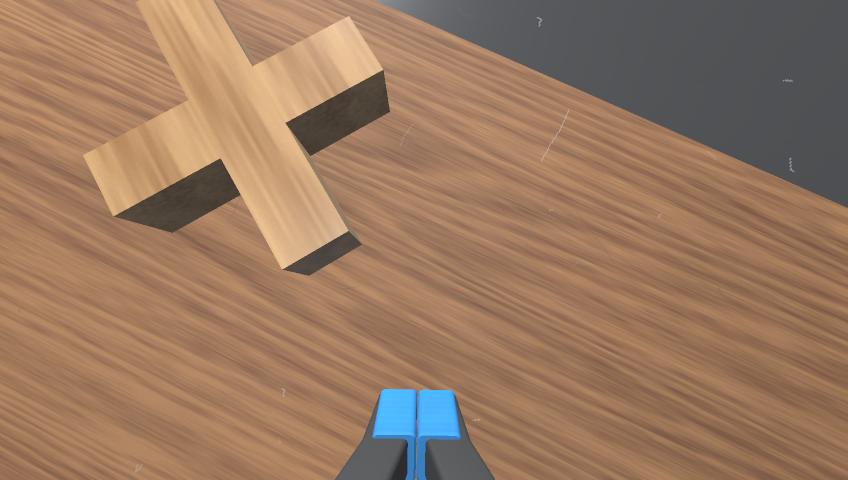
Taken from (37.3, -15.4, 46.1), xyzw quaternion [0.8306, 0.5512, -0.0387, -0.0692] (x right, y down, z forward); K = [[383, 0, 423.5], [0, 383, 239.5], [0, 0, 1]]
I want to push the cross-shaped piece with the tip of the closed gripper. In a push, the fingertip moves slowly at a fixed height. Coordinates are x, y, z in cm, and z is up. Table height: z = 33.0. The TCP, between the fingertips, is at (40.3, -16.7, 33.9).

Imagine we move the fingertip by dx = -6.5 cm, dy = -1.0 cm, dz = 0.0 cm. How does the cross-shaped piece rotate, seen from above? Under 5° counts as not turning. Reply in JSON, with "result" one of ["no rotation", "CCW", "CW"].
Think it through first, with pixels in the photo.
The push goes from (417, 409) to (311, 227).
In the photo, it goes mostly up.
The center of mass is at (255, 130). Projected to the push's height, it's at (260, 135).
The push's line passes through the center of mass.
Pushing up, through the center of mass, slides it with almost no turn.
Answer: {"result": "no rotation"}
